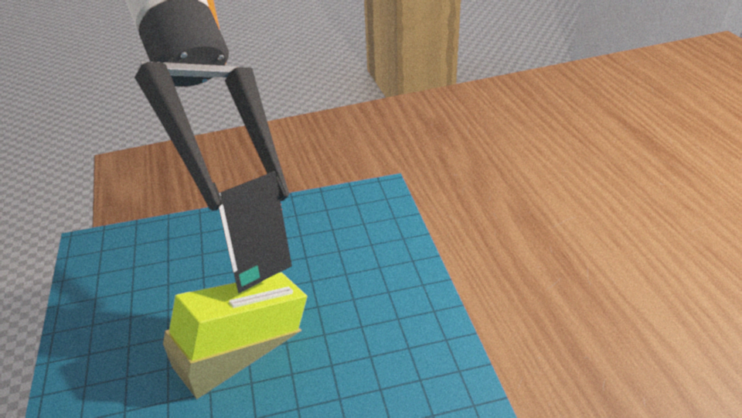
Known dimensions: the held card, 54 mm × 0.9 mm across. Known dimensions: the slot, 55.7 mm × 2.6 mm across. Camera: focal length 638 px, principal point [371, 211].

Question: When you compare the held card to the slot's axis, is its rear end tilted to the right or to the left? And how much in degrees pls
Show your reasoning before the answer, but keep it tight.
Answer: Tip at [266, 279]
50 mm back along its center line: [254, 224]
If it were straight, that would be at [278, 226]
The difference has a component of 23.6 px to the left
At about 1.28 px/mm, that's 23.6 / 1.28 = 18.4 mm
Its rear end leans asin(18.4 / 50) = 22° that way, so its tip points to the right
Final answer: 22° left
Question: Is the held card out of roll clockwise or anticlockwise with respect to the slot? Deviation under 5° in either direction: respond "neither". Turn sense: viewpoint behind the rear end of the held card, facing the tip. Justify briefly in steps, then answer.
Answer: Across its tip, its midline runs from [239, 293] to [290, 267]
Matched to the slot, that would run from [239, 292] to [291, 267]
So it's rolled about 2° anticlockwise
Final answer: neither
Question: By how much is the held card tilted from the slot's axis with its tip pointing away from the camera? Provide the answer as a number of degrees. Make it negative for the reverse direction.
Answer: -2
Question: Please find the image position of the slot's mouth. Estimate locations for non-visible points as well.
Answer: [262, 295]
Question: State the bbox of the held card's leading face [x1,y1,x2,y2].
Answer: [239, 266, 290, 293]
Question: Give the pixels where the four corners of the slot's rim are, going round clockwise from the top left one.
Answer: [232, 301], [288, 288], [289, 289], [234, 303]
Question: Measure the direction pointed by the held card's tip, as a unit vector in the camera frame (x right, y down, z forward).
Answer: [0.11, 0.91, 0.40]
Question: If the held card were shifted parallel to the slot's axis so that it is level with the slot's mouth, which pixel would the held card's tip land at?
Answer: [262, 295]
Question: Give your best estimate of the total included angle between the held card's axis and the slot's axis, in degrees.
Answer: 22
